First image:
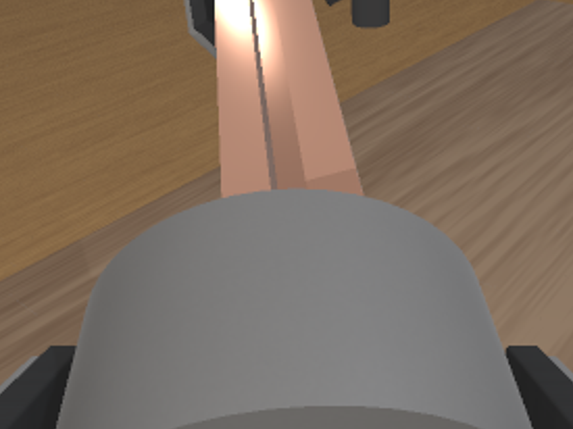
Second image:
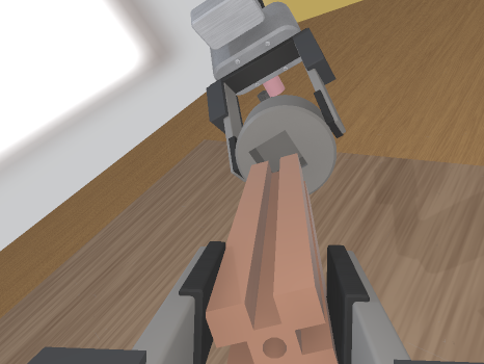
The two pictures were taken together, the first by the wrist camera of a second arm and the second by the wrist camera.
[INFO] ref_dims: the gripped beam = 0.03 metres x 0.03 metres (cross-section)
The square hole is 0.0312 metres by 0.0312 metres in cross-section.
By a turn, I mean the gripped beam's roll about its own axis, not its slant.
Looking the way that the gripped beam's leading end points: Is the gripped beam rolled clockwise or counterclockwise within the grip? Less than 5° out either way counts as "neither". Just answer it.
counterclockwise
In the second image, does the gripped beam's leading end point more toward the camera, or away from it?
away
